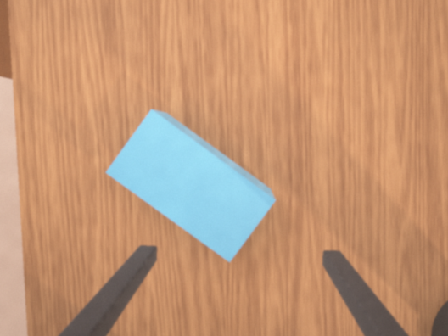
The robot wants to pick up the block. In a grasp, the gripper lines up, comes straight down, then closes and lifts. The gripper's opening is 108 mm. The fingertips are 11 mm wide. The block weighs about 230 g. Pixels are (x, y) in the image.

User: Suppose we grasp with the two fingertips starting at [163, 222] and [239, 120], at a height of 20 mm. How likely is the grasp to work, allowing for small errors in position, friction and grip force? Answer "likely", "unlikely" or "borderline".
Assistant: likely
